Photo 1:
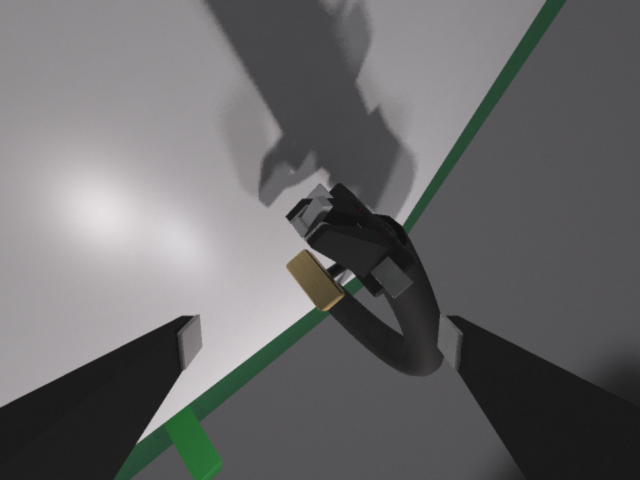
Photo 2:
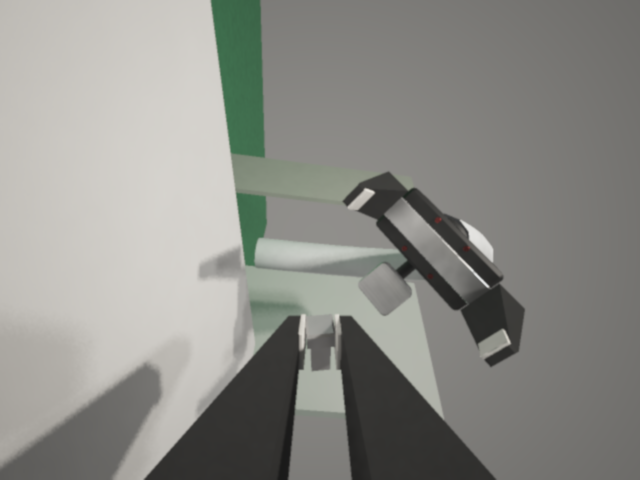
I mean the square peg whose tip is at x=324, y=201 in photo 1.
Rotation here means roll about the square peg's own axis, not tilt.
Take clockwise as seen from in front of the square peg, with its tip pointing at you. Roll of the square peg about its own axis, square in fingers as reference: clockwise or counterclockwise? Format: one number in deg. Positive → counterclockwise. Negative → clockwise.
-6
